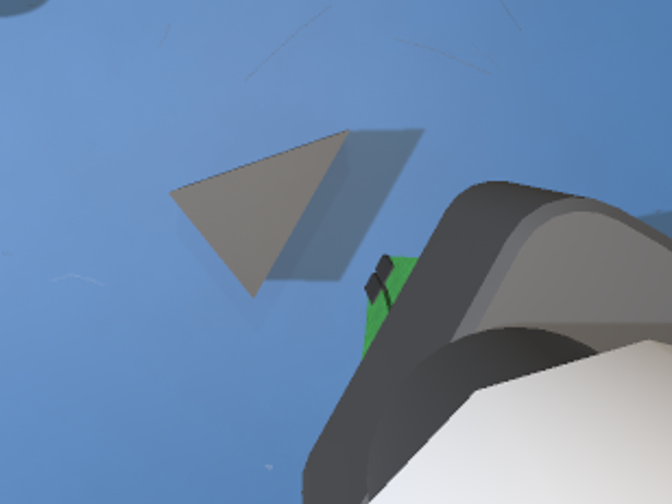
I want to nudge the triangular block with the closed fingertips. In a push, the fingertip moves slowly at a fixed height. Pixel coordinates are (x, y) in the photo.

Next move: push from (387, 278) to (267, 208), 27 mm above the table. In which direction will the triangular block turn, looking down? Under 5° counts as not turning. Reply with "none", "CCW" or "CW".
none
